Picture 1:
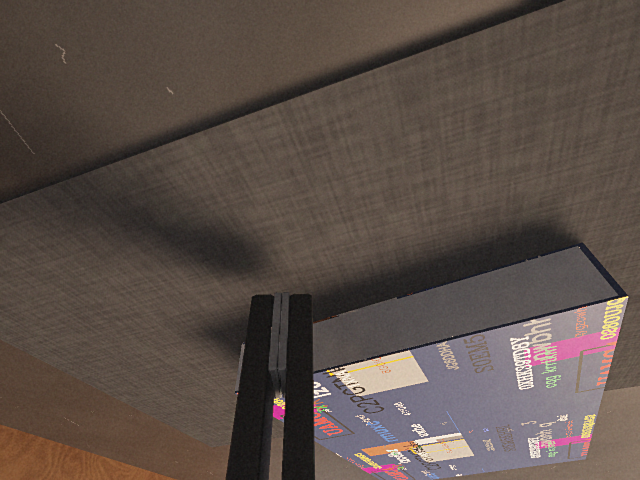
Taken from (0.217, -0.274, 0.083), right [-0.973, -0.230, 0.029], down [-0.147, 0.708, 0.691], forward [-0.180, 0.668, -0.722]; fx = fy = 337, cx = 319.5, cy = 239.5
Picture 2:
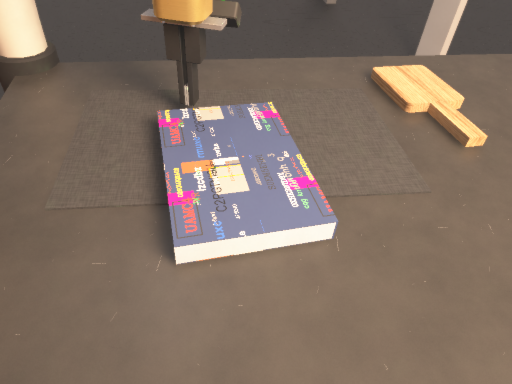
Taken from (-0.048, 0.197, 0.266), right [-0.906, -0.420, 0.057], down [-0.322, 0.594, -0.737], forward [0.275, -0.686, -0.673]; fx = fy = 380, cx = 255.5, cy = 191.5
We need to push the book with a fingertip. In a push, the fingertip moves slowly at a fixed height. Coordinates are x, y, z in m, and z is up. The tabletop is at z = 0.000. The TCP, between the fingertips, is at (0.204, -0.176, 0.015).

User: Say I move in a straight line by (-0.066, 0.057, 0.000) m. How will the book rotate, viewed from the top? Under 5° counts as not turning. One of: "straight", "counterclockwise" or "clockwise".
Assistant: straight
